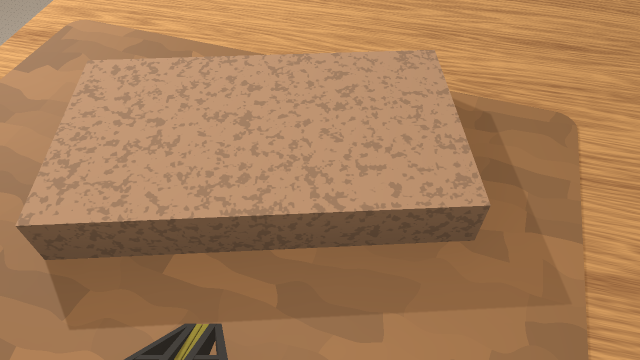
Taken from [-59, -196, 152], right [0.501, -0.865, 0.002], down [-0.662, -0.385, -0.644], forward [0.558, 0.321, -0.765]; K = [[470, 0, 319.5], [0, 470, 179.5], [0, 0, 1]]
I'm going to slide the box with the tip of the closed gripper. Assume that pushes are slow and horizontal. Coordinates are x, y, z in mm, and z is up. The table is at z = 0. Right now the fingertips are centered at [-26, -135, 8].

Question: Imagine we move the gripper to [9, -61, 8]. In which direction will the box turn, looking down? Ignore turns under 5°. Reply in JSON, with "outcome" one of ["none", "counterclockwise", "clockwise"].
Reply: {"outcome": "clockwise"}

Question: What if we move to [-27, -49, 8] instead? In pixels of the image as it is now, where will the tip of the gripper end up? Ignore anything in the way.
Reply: [20, 219]

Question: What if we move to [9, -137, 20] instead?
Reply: [266, 231]
